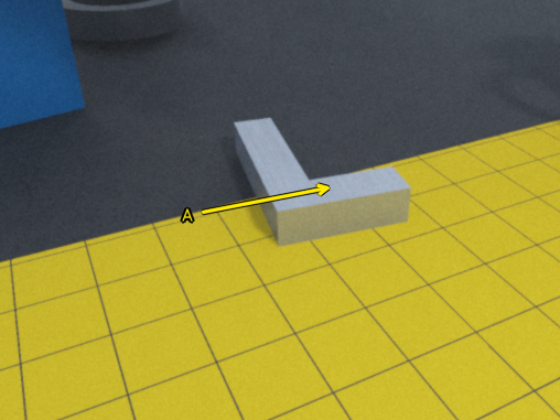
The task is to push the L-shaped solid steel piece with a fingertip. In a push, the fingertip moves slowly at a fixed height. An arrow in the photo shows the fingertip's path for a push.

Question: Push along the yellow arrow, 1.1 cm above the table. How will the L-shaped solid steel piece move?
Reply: It slides, and turns counterclockwise by about 25° (seen from above).
